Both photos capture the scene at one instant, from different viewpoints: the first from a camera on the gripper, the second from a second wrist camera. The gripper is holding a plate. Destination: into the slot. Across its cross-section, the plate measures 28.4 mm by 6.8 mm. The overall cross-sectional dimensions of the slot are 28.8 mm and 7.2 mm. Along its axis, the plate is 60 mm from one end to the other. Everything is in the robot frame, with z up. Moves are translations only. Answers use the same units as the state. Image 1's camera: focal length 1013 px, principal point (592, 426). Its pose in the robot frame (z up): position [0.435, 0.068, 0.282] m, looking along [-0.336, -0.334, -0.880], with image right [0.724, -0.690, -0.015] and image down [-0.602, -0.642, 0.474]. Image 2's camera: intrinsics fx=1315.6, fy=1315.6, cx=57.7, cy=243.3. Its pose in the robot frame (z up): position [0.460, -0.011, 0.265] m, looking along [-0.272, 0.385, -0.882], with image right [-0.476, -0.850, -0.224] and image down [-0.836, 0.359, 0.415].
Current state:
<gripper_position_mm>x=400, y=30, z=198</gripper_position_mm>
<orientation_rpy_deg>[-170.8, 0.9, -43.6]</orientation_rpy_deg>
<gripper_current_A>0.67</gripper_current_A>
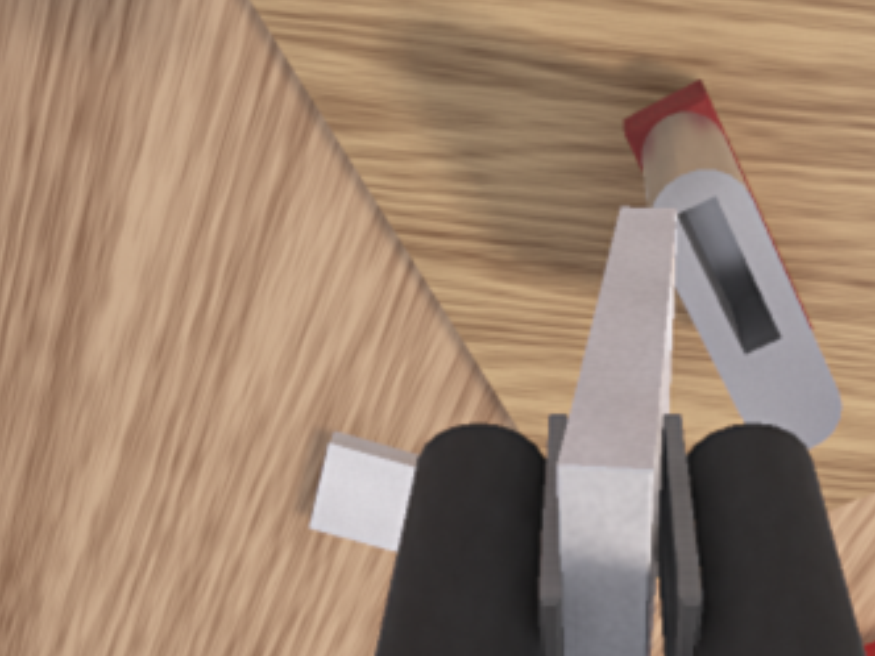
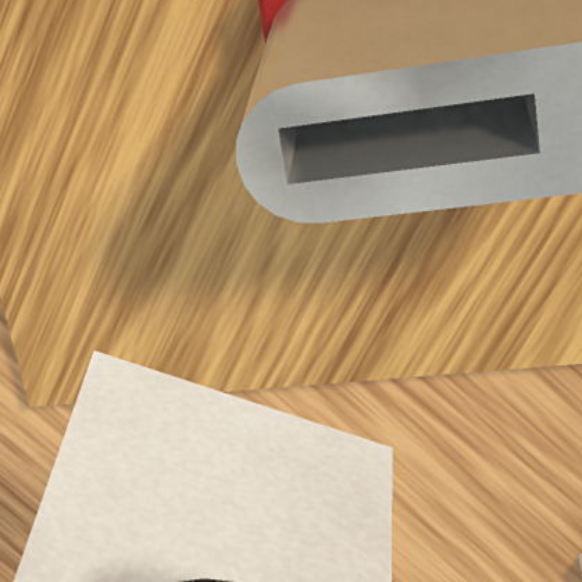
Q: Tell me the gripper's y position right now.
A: 30

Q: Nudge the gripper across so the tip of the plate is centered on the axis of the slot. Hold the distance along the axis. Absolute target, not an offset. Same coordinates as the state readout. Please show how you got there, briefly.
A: Now at x=400, y=30, z=198
Move by x=4, y=-19, z=0
x: 400 + 4 = 404
y: 30 - 19 = 11
z: 198 + 0 = 198
So: x=404, y=11, z=198
